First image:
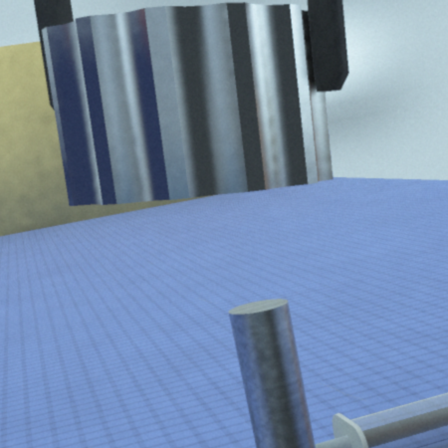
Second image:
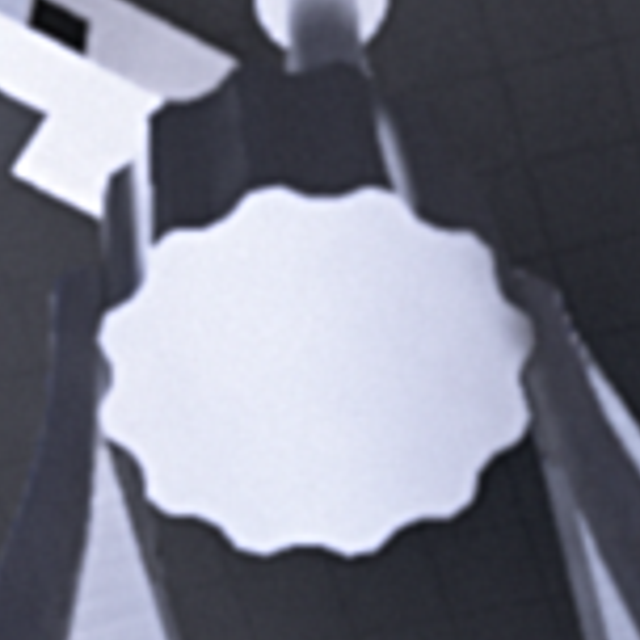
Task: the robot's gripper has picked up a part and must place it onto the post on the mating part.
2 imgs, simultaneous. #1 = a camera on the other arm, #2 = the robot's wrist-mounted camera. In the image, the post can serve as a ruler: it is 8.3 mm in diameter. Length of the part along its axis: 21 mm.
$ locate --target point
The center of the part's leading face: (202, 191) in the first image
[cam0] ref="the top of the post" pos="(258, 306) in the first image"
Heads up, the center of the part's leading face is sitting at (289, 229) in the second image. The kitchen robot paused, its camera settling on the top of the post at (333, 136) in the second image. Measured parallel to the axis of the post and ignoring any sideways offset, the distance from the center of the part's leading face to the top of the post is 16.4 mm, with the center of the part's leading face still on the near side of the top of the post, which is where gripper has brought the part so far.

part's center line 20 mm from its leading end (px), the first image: (183, 35)
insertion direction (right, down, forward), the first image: [0.16, 0.96, 0.25]
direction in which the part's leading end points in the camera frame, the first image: [0.09, 0.97, 0.22]
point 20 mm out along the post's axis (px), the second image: (344, 259)
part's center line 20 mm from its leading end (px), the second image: (313, 367)
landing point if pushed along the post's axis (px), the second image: (285, 132)
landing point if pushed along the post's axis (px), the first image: (226, 309)
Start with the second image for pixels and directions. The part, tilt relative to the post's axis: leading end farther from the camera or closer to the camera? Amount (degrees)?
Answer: farther, 2.3°
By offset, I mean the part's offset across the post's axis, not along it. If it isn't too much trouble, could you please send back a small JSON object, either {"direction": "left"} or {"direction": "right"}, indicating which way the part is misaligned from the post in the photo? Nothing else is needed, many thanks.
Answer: {"direction": "left"}
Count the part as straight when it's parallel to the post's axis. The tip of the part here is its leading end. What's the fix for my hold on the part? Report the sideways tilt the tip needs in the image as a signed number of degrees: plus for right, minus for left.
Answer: 4.0°
